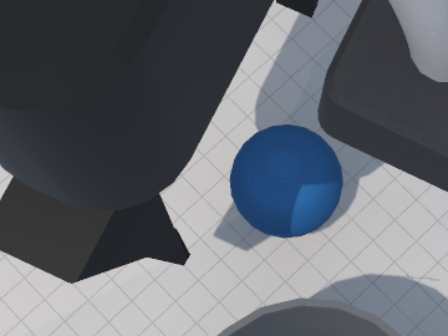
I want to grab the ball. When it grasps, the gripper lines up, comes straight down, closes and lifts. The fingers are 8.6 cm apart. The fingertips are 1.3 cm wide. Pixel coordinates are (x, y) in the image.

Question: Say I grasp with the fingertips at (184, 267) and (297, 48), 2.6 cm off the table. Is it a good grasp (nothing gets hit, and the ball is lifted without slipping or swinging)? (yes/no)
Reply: no
